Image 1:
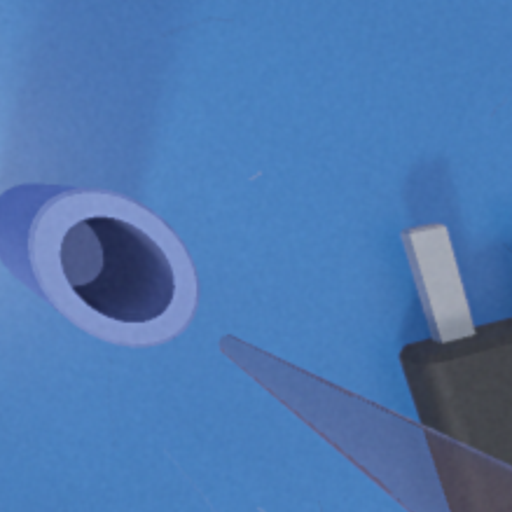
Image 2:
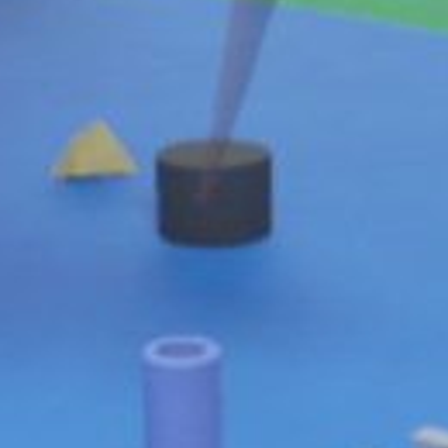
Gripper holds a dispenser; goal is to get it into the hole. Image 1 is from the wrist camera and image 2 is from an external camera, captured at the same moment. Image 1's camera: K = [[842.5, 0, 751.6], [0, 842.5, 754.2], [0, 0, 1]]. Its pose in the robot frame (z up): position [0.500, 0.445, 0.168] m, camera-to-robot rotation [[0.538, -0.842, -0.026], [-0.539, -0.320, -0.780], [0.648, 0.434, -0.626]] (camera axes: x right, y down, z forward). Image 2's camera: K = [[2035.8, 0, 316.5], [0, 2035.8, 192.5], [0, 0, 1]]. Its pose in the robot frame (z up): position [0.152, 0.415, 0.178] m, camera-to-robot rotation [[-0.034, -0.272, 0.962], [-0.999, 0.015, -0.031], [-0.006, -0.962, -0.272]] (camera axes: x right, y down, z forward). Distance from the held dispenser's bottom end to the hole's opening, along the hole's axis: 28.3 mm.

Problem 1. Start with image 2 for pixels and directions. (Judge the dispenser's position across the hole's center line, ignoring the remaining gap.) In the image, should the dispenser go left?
Yes
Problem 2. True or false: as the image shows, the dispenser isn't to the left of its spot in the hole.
True
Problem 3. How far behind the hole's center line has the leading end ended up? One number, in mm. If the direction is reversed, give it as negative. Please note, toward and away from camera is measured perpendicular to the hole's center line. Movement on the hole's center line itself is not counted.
-1
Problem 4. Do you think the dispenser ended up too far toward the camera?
Yes
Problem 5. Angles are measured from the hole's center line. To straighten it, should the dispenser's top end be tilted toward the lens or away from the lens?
Away from the lens, 2 degrees.
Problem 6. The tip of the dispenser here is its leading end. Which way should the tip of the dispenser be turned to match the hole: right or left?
Right
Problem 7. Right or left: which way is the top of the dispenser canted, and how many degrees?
Right, 15 degrees
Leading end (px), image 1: (229, 345)
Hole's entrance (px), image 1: (119, 271)
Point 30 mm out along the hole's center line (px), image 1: (185, 298)
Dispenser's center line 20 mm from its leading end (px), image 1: (359, 429)
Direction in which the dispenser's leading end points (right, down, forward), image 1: [-0.75, -0.52, 0.41]
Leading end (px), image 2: (202, 202)
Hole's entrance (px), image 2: (181, 349)
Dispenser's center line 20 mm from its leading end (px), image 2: (229, 97)
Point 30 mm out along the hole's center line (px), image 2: (177, 192)
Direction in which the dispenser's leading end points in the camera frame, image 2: [-0.25, 0.93, 0.28]
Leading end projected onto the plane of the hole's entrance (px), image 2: (205, 351)
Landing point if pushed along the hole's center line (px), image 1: (161, 311)
